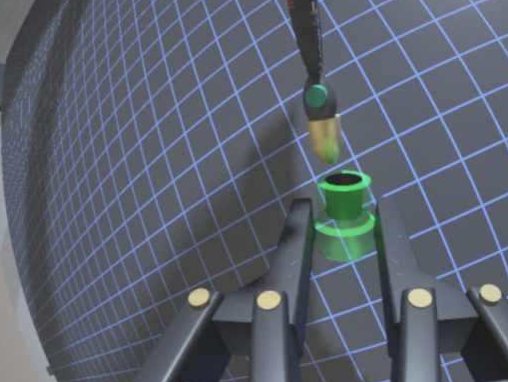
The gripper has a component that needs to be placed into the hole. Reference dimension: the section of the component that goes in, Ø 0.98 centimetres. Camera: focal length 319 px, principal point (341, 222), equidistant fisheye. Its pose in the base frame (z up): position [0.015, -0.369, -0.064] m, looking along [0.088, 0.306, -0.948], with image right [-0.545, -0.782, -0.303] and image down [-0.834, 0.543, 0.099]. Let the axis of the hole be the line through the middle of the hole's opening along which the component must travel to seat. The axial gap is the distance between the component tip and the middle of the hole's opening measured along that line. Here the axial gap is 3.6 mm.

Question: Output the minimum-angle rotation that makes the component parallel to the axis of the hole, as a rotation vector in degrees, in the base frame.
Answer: [4, 1, -6]

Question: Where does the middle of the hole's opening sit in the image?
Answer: (343, 179)

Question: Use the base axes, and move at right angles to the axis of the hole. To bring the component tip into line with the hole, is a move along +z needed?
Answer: yes

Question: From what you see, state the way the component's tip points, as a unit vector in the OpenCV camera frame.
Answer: [0.14, 0.87, 0.48]

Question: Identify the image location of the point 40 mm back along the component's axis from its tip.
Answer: (308, 29)

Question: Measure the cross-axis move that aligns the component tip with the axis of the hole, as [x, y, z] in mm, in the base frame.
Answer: [-5.0, -3.3, 4.0]

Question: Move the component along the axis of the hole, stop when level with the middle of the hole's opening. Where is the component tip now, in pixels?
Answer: (330, 172)

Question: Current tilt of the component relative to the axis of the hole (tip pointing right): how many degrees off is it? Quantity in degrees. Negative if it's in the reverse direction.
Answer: 7

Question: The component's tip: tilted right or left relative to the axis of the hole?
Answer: right

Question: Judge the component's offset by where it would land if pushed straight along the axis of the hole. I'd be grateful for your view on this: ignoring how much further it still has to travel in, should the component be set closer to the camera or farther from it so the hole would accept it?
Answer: closer

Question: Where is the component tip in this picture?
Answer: (329, 161)

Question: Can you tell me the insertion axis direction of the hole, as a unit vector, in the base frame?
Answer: [-0.70, 0.61, -0.37]

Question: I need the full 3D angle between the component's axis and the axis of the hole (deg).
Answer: 7 deg
